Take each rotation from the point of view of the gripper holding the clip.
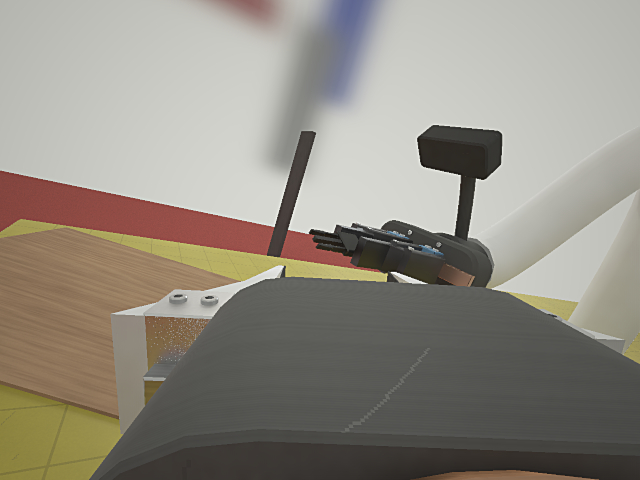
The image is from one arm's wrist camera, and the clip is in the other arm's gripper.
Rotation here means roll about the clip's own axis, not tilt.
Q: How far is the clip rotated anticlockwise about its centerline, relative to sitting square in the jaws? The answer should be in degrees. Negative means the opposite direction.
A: 27
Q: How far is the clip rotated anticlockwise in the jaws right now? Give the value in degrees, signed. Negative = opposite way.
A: 27
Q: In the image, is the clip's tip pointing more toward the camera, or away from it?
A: toward
